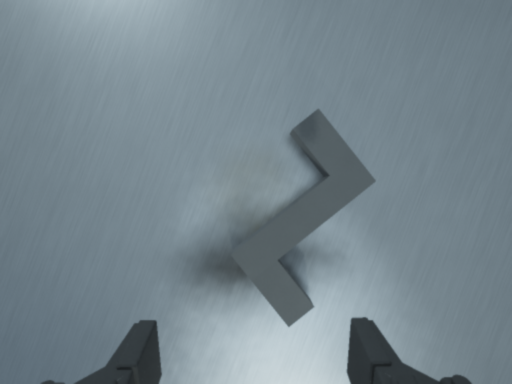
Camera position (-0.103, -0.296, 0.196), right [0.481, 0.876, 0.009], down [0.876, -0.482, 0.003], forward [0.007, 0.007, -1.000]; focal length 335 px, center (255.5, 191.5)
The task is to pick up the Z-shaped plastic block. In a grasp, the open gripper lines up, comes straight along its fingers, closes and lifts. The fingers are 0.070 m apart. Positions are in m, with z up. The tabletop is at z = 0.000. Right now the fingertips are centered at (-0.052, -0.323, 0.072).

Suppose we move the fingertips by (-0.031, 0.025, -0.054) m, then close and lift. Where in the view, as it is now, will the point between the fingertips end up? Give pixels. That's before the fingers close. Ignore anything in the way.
(267, 226)

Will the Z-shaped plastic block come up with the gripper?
No
